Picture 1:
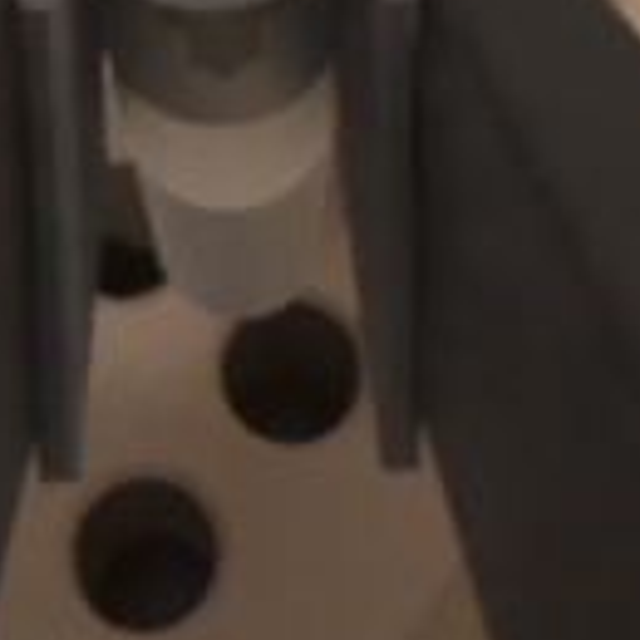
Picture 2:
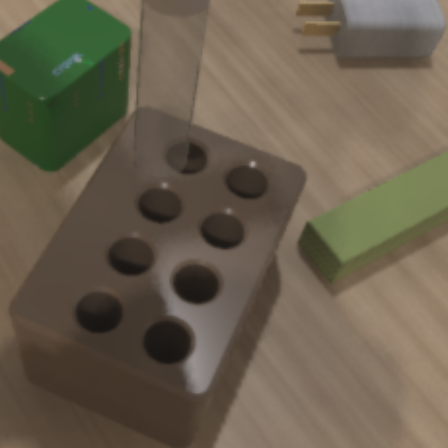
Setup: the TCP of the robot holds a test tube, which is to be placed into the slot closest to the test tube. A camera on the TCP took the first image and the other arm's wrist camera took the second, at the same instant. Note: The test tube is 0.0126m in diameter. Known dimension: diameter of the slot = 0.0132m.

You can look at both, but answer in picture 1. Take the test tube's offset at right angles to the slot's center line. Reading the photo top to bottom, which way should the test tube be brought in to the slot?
Toward the bottom
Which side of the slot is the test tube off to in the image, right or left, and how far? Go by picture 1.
Left, 4.7 mm
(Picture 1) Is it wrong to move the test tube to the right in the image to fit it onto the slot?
No
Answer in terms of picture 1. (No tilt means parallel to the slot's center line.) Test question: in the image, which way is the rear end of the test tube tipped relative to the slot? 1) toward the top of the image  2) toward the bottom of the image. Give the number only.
2
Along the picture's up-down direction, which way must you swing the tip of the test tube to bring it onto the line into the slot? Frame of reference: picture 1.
Downward
